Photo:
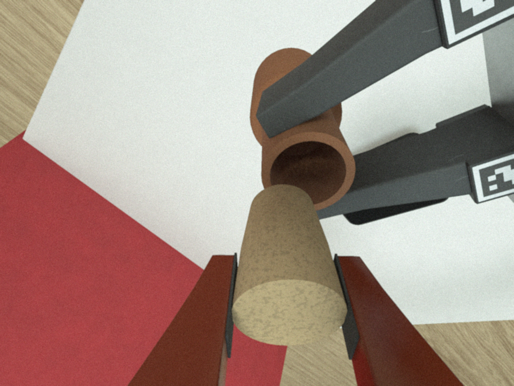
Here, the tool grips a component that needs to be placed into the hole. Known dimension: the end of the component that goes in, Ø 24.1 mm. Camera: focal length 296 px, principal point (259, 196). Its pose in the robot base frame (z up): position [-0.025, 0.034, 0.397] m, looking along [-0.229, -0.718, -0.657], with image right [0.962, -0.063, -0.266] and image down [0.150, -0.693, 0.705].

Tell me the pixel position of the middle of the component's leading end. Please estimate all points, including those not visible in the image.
(281, 210)
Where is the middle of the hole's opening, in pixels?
(307, 175)
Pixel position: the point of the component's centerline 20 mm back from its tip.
(284, 257)
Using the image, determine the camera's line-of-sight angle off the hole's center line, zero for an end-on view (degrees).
33
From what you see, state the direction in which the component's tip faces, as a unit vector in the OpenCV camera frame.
[0.02, -0.59, 0.81]
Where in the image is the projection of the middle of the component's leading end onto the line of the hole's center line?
(310, 190)
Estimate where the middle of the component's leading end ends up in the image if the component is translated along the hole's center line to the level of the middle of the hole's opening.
(280, 195)
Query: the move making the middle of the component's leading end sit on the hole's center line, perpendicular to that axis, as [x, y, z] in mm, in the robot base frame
[8.4, 7.6, -3.6]
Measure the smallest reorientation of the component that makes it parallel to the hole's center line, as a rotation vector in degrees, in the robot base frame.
[0, 0, 0]
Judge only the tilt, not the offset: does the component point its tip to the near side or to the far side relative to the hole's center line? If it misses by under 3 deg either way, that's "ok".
ok
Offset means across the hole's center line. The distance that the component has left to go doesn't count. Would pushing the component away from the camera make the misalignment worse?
Yes
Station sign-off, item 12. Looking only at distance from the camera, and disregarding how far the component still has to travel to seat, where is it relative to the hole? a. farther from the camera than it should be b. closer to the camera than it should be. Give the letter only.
a
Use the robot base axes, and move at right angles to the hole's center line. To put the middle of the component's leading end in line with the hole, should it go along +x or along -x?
+x
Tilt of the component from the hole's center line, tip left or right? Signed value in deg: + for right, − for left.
0
